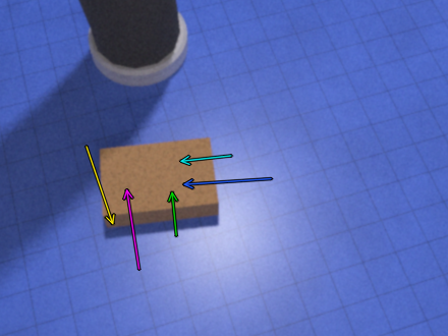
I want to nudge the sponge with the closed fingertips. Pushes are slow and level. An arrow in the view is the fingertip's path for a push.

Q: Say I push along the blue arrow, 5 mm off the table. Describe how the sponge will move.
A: It slides along with almost no turn.
